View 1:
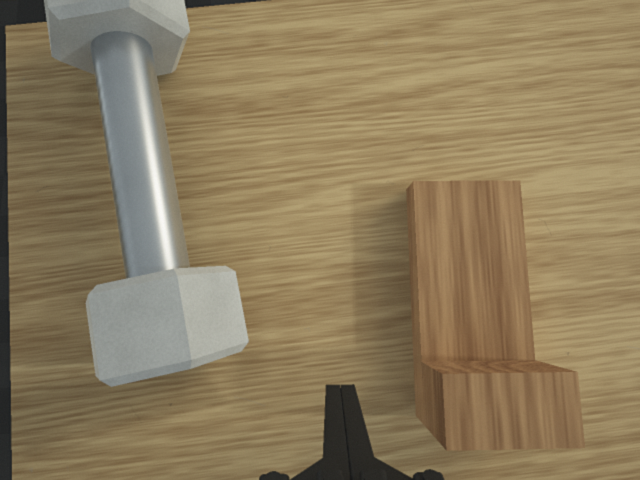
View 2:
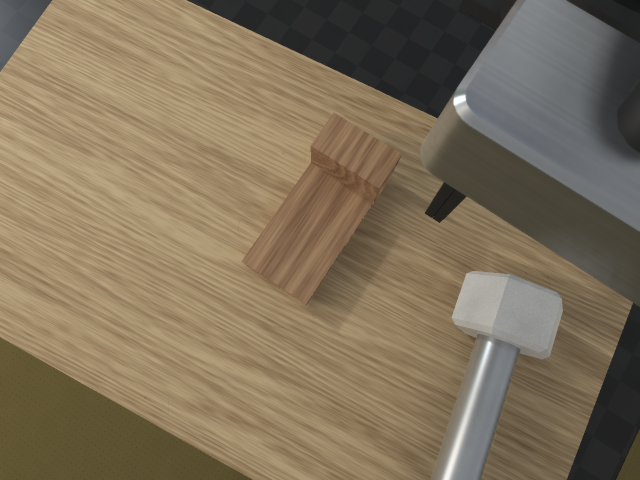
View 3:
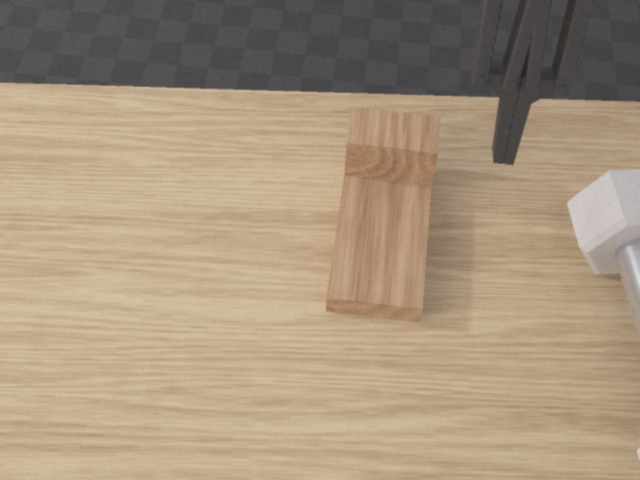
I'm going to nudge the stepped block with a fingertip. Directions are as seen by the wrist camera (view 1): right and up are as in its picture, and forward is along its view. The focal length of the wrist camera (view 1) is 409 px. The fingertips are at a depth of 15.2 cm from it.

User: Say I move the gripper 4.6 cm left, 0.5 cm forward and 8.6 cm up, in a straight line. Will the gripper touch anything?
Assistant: No

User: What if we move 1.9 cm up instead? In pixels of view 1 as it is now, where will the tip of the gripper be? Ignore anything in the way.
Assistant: (339, 352)

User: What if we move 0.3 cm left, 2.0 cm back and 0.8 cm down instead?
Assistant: (332, 453)
